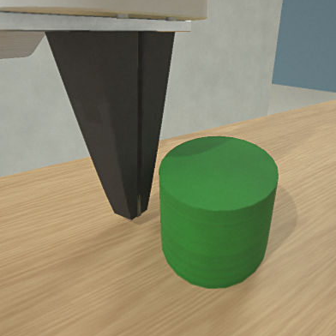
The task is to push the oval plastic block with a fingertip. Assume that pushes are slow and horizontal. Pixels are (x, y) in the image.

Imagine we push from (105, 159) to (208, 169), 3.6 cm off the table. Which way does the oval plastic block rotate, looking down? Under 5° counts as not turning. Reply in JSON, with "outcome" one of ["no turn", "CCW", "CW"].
{"outcome": "CW"}
